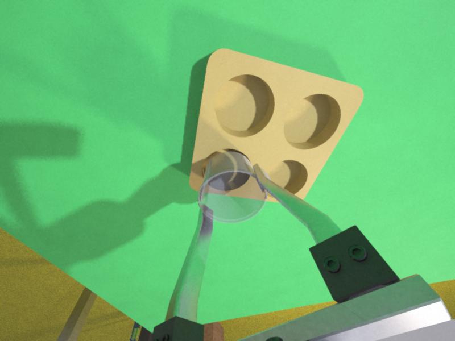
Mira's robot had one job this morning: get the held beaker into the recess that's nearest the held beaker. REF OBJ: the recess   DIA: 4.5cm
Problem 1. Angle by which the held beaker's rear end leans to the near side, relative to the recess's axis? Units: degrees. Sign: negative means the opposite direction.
0
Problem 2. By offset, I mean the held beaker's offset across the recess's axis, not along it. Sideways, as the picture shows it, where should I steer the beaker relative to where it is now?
Further left
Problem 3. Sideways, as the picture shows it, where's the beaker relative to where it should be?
Too far right
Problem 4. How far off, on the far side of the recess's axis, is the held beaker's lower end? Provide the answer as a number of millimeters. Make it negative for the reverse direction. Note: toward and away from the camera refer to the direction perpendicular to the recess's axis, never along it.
-1
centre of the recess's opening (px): [226, 171]
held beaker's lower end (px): [228, 172]
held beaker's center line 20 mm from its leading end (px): [230, 186]
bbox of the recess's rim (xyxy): [201, 148, 251, 190]
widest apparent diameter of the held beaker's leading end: 46 px
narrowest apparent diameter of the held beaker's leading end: 39 px
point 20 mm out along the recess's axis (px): [228, 184]
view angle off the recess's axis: 33°
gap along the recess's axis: 3 mm
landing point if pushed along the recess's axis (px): [228, 170]
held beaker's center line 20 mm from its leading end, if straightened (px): [230, 186]
